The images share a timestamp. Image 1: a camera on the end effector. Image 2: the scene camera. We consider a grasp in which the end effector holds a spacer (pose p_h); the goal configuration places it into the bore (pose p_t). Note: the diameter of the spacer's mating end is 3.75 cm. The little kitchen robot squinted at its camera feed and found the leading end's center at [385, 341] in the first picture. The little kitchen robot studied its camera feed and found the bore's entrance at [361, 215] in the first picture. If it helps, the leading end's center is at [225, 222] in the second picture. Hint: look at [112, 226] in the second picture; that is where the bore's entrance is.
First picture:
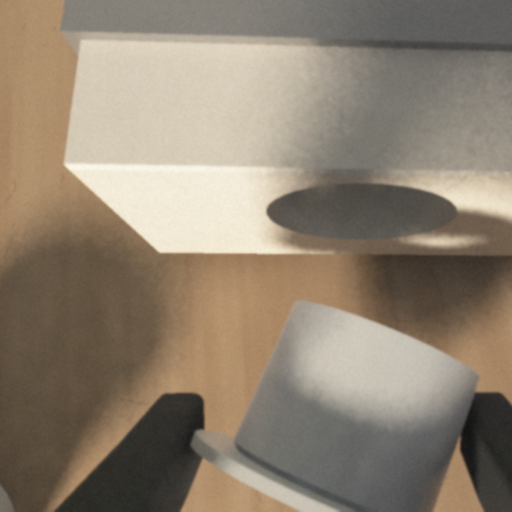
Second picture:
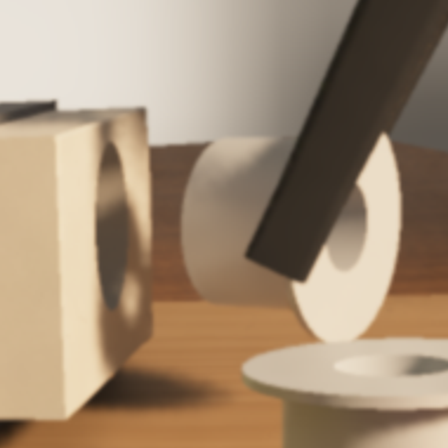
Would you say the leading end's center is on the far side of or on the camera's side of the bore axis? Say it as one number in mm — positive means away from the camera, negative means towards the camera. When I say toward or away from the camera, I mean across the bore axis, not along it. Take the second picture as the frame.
4.4
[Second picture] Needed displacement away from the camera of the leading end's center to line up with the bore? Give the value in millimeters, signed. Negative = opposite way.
-4.4
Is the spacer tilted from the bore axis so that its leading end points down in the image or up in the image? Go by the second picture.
up
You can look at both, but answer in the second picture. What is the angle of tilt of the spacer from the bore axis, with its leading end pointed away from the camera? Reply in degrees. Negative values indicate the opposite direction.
22
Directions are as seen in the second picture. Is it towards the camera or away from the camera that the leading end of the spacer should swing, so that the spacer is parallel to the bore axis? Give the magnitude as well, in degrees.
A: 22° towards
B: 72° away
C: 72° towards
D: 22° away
A
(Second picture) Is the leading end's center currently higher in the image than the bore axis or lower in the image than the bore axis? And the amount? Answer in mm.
higher, 0.4 mm
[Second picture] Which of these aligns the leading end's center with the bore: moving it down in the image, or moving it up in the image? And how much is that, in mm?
down, 0.4 mm
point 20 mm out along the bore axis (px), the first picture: [361, 315]
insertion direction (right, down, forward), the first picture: [0.00, -0.96, 0.28]
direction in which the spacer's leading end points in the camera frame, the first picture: [0.38, -0.88, 0.28]
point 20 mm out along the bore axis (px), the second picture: [200, 224]
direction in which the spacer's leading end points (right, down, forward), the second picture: [-0.75, -0.10, 0.65]
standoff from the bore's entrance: 24.9 mm
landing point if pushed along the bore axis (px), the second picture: [116, 224]
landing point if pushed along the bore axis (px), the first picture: [384, 215]
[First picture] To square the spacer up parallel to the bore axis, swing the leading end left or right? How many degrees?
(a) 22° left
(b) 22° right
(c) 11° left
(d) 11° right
a
